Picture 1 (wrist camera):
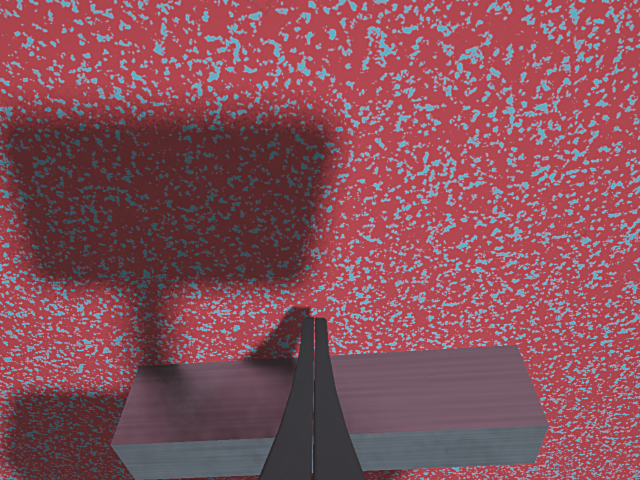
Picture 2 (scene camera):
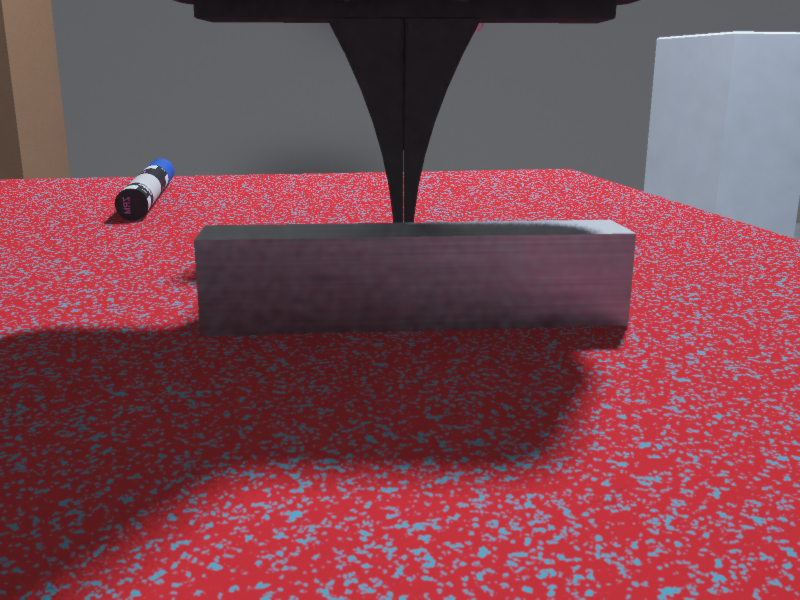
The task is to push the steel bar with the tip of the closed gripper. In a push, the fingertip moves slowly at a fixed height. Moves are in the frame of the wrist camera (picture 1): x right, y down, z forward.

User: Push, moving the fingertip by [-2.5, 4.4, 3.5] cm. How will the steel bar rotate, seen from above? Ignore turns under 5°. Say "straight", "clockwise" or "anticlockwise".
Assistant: anticlockwise

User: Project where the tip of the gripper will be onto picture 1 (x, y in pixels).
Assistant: [241, 433]

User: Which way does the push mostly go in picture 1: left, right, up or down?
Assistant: down

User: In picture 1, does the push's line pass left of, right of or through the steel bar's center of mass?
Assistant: Left of it
